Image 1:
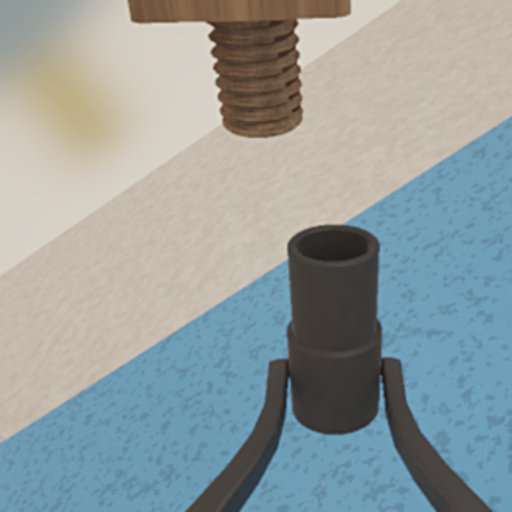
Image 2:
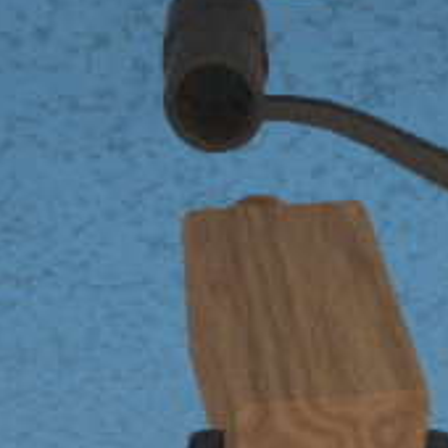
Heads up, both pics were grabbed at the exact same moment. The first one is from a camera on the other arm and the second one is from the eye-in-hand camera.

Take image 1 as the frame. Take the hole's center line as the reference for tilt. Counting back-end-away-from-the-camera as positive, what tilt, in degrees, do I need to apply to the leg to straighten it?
7 degrees
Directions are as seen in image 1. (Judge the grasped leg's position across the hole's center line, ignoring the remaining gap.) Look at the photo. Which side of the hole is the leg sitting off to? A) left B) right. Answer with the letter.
A
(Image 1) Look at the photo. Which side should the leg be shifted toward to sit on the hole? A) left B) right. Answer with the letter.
B
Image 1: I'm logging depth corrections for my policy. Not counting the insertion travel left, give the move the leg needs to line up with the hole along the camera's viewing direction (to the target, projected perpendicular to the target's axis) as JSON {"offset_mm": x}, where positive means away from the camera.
{"offset_mm": 7.6}
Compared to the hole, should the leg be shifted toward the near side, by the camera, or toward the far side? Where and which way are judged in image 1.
Toward the far side, 7.6 mm.
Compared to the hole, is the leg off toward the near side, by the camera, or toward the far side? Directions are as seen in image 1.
Toward the near side, 7.6 mm.
